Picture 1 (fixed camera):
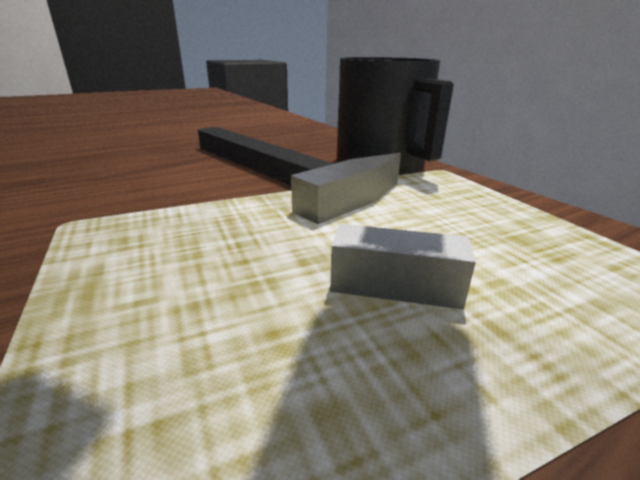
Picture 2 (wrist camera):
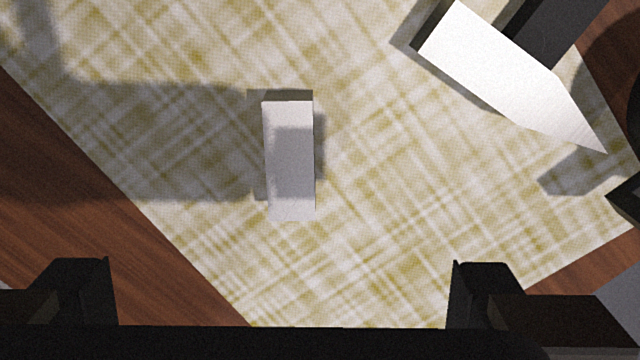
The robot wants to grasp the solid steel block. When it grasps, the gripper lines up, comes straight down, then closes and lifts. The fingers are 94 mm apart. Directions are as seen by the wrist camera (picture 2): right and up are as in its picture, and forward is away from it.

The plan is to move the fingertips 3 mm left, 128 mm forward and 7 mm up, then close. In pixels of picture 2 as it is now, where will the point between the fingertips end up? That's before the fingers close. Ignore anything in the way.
(292, 226)

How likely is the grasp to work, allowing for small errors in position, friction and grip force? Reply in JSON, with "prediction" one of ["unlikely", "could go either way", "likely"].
{"prediction": "could go either way"}
